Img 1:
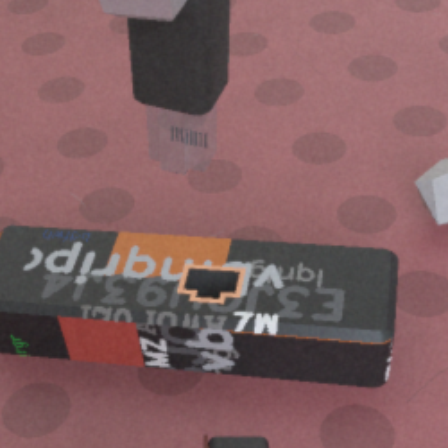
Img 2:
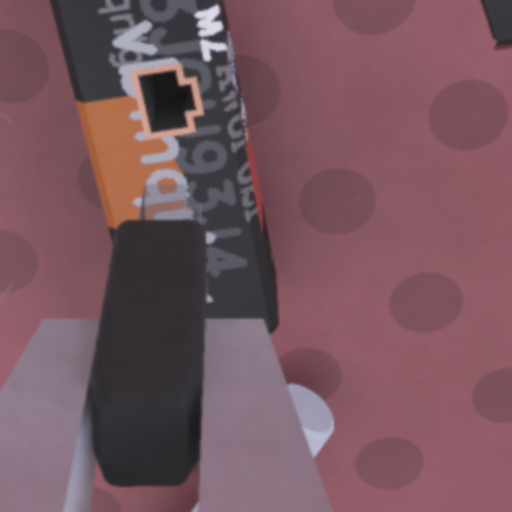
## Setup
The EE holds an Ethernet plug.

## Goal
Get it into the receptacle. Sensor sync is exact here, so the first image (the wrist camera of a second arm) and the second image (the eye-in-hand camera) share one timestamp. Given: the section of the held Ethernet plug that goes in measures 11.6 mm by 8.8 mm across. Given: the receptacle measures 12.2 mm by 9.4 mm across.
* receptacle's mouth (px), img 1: [211, 280]
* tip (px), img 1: [183, 156]
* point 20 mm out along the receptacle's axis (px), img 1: [204, 213]
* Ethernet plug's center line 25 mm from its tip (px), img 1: [179, 40]
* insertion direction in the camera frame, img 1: [0.09, 0.65, 0.76]
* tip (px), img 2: [165, 216]
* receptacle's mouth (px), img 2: [163, 101]
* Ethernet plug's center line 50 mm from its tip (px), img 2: [148, 409]
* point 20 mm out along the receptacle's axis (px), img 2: [156, 154]
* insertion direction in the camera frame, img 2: [0.00, -0.42, 0.91]
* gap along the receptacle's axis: 36 mm
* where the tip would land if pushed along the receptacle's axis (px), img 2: [176, 113]
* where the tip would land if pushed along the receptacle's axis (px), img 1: [198, 285]

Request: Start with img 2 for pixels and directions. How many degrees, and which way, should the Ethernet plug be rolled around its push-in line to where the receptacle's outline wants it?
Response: 10° counterclockwise.

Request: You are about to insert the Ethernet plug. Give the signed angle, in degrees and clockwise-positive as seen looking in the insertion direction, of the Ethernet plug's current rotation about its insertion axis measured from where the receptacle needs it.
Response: +10°

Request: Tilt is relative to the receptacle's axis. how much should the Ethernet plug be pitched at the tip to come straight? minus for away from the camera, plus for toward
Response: +5°

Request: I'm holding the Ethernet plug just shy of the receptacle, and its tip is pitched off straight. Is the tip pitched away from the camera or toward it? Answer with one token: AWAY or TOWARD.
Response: AWAY

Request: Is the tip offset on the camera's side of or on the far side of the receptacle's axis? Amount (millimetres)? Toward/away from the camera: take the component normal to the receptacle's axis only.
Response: far side, 2 mm

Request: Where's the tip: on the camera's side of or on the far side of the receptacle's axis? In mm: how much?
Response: far side, 2 mm

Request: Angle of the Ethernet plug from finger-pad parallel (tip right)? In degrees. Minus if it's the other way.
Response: -1

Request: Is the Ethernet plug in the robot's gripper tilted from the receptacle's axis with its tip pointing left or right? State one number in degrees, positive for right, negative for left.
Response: 0
